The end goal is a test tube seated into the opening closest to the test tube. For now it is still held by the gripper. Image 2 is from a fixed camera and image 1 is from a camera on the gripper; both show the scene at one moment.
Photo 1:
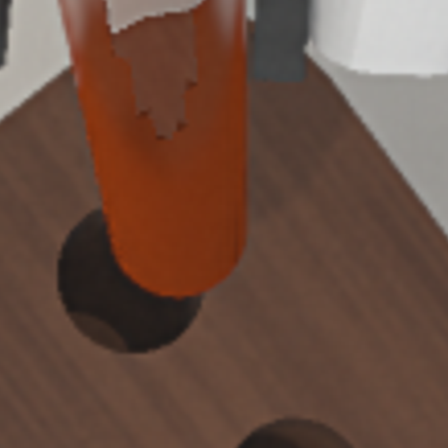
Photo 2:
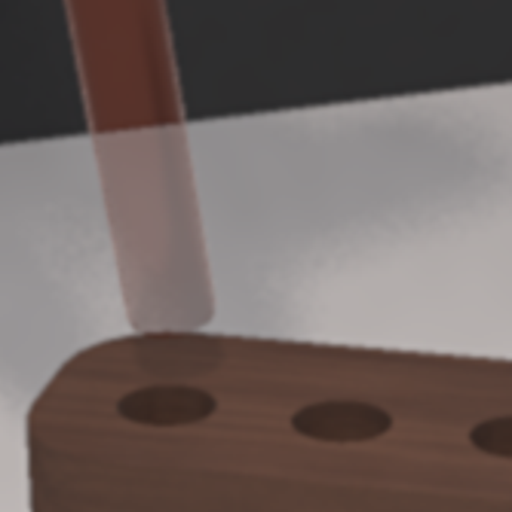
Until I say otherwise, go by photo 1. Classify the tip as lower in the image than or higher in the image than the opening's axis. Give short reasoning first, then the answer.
Tip at [178, 229], opening at [131, 277]
Gap along the axis ≈ 7.9 mm
Pushed straight in, it lands at [161, 256]
Its miss has a component of 22.2 px up in the image
Scale that way ≈ 16.31 px/mm
Offset = 22.2 / 16.31 = 1.4 mm
Answer: higher
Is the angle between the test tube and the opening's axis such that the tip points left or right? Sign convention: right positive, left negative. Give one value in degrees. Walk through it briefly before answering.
Tip at [178, 229]
30 mm back along its center line: [163, 89]
If it were straight, that would be at [259, 100]
The difference has a component of 95.2 px left
At about 19.94 px/mm, that's 95.2 / 19.94 = 4.8 mm
Its tail end leans asin(4.8 / 30) = 9° that way, so its tip points right
Answer: 9
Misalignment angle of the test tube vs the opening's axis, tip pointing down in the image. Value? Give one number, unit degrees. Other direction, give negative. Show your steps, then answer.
Tip at [178, 229]
30 mm back along its center line: [163, 89]
If it were straight, that would be at [259, 100]
The difference has a component of 9.5 px up in the image
At about 20.69 px/mm, that's 9.5 / 20.69 = 0.5 mm
Its tail end leans asin(0.5 / 30) = 1° that way, so its tip points down in the image
Answer: 1
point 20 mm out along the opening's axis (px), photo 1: [173, 207]
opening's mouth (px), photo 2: [166, 405]
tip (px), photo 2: [173, 318]
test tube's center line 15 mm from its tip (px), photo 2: [146, 173]
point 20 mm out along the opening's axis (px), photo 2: [161, 205]
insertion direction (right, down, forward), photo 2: [-0.03, 0.92, 0.40]
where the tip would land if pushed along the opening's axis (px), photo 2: [174, 395]
